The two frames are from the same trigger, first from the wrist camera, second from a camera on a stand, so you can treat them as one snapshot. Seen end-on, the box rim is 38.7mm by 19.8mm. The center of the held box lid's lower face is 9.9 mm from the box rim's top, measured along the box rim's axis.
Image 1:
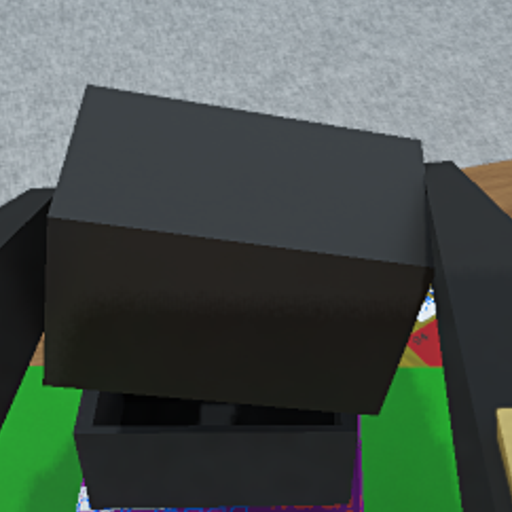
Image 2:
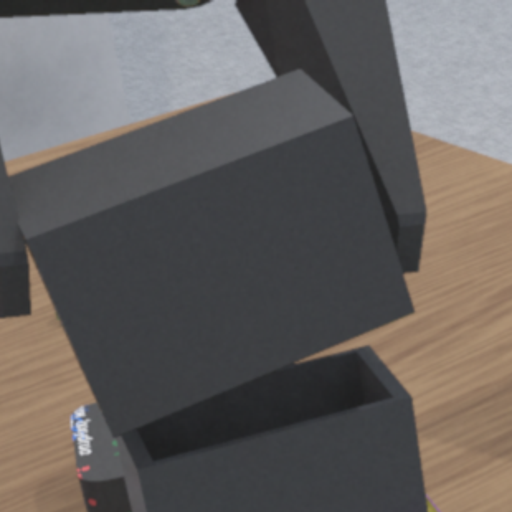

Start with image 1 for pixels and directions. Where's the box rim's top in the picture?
[223, 375]

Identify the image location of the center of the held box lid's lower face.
[223, 332]

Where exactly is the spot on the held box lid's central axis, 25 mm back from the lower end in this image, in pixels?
[251, 201]

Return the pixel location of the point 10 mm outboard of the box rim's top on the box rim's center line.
[221, 331]

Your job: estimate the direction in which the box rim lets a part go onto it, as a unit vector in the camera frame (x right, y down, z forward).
[-0.12, 0.73, 0.67]

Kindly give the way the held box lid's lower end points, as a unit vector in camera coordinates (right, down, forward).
[-0.28, 0.72, 0.63]

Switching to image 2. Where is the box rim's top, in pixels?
[259, 403]

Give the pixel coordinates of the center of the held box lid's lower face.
[245, 341]

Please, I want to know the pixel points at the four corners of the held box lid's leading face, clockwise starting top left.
[80, 368], [361, 254], [415, 313], [114, 439]

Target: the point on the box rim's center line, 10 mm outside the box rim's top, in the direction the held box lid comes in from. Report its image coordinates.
[248, 340]

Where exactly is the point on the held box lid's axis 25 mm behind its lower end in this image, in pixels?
[184, 180]

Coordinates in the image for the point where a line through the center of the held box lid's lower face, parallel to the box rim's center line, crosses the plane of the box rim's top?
[257, 404]

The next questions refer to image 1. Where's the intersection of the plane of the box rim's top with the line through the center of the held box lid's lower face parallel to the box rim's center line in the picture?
[226, 375]

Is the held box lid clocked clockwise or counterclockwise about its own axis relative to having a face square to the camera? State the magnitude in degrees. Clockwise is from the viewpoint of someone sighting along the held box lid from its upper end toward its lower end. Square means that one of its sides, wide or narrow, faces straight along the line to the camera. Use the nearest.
counterclockwise, 5.1°

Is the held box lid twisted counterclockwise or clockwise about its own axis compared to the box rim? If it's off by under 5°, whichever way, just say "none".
none

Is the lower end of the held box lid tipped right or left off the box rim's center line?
left

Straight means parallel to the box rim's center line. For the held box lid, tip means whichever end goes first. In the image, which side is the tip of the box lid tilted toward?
Left

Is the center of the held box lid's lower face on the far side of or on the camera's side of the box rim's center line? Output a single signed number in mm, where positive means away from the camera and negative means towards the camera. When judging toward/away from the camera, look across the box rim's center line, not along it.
-0.1
